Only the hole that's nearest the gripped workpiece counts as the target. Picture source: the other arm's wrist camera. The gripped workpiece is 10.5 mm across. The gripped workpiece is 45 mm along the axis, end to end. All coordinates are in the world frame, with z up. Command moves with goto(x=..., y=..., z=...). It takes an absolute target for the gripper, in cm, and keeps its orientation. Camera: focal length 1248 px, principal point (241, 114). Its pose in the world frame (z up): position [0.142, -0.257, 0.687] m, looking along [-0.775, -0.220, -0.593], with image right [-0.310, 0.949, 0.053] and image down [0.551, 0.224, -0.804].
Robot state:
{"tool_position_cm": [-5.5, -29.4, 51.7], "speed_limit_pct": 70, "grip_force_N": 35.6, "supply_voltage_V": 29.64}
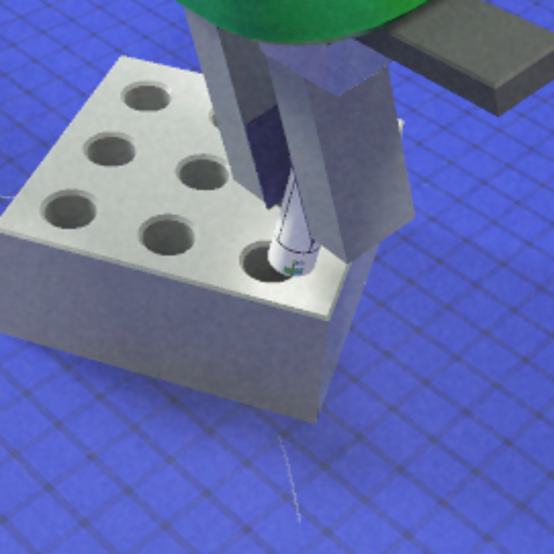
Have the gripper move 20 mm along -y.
goto(x=-5.5, y=-31.4, z=51.7)
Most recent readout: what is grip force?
35.6 N
